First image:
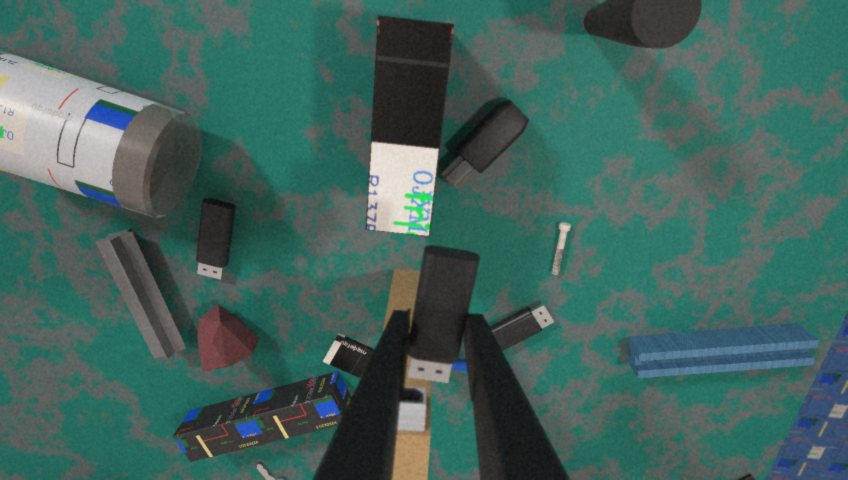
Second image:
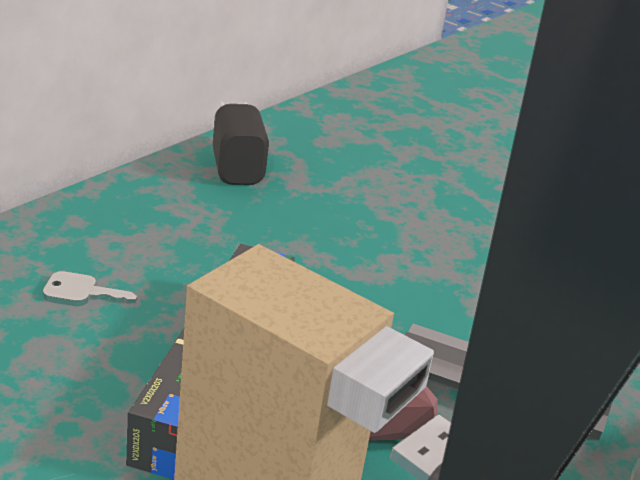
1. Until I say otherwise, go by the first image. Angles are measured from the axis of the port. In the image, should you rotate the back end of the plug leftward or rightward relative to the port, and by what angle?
Leftward, 6°
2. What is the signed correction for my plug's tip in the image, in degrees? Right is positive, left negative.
6°
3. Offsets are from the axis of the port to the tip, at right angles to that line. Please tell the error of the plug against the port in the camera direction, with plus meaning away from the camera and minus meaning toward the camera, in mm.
+0.7 mm
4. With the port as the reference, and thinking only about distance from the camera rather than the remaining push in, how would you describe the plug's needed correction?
Closer to the camera
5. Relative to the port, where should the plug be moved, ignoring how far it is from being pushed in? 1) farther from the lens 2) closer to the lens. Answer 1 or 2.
2
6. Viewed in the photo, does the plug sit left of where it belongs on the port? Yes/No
No
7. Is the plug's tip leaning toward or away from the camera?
It's leaning toward the camera.
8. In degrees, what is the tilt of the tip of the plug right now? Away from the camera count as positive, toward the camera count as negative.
-2°
